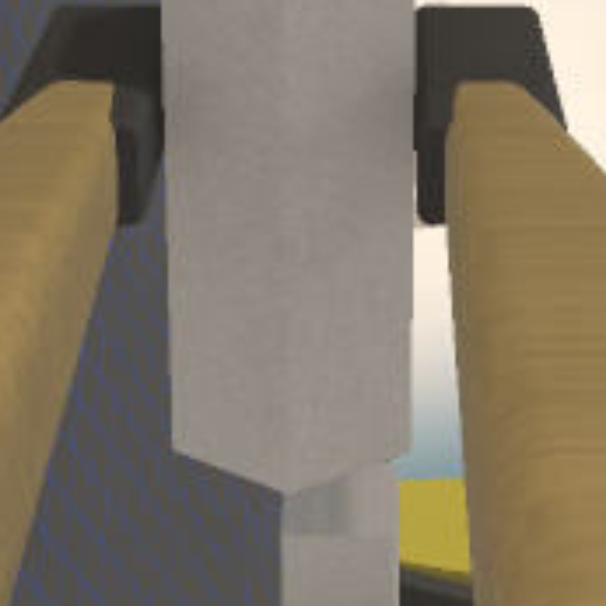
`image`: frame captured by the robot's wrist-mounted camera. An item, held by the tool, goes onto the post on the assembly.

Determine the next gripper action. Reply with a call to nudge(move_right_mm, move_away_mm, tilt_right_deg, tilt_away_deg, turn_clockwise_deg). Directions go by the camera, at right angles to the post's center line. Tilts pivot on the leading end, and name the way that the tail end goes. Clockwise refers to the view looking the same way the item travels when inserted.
nudge(3.7, 0.0, 0, 0, 0)
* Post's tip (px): (340, 498)
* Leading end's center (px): (295, 412)
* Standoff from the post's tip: 8.0 mm
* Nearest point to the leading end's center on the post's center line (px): (340, 412)
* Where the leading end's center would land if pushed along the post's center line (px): (295, 499)
